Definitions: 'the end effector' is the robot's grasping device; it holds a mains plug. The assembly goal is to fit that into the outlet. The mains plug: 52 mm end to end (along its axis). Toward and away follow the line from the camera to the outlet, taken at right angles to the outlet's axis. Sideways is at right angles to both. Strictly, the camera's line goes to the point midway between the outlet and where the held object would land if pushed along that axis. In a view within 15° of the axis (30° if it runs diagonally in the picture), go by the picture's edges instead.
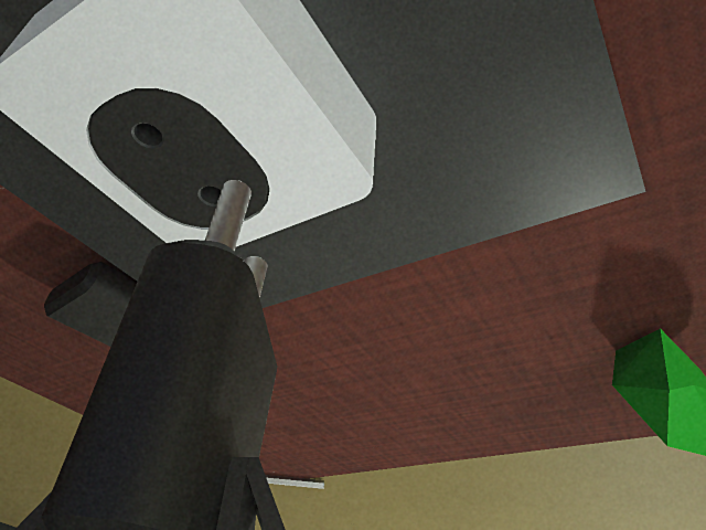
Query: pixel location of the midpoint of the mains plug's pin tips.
(247, 227)
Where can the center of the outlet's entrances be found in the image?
(181, 167)
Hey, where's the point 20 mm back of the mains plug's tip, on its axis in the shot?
(218, 331)
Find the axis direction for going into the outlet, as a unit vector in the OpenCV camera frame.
[0.07, -0.78, 0.62]
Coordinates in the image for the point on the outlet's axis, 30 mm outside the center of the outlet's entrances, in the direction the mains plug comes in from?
(138, 283)
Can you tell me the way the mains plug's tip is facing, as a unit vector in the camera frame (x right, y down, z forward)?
[0.11, -0.80, 0.59]
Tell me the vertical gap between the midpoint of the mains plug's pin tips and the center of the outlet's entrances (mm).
24
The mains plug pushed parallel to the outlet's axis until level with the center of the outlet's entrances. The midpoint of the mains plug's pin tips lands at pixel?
(270, 135)
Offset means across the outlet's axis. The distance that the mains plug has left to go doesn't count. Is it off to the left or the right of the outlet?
right
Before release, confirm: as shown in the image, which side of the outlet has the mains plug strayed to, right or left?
Right
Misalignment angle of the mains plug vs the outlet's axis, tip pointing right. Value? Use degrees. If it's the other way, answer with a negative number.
2
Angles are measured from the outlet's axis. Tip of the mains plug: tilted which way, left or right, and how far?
2° to the right
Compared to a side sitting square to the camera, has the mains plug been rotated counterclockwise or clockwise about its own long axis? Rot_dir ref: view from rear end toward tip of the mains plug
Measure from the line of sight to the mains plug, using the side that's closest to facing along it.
Counterclockwise
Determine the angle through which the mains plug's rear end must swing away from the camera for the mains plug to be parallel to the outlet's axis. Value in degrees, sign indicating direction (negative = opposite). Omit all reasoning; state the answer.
-2
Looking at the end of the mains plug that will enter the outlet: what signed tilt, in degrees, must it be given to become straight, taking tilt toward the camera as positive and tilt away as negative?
-2°
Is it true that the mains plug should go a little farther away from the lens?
Yes
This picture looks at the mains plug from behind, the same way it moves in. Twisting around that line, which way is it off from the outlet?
Clockwise.
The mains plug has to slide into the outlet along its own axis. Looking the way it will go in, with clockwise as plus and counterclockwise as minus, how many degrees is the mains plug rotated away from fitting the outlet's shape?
+30°
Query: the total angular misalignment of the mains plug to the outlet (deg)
3
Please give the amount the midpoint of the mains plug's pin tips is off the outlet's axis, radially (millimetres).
22
